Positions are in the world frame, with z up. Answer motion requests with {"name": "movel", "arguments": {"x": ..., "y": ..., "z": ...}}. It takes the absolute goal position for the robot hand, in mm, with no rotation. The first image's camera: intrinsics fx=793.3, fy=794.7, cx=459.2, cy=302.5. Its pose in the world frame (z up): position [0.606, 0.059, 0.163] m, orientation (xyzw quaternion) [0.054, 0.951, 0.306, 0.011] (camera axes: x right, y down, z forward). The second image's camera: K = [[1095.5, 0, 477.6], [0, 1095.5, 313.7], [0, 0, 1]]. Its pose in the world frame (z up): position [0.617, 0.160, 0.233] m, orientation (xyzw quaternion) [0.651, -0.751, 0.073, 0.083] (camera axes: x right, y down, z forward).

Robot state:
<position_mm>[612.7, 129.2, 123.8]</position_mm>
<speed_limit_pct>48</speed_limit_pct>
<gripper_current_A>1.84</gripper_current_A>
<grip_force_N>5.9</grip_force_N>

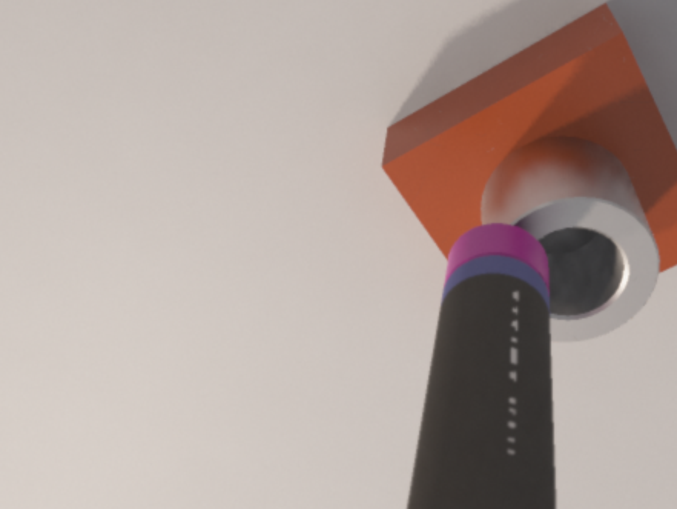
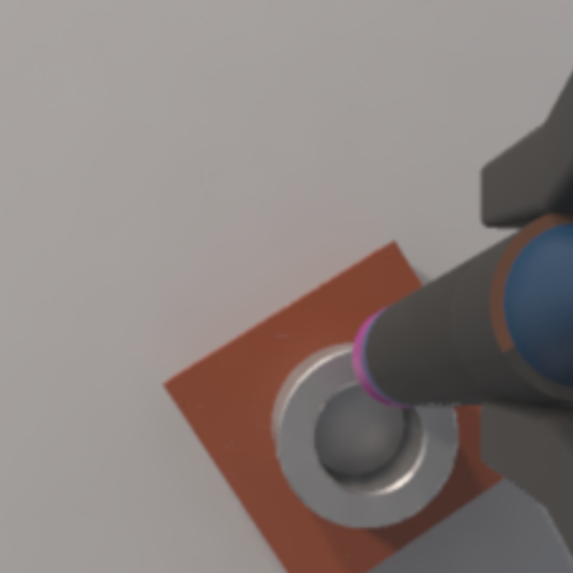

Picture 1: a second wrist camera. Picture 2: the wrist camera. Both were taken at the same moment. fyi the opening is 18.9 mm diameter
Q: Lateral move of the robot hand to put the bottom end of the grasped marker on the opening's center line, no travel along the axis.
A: {"name": "movel", "arguments": {"x": 599.6, "y": 136.1, "z": 123.8}}
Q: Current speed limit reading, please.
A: 48%
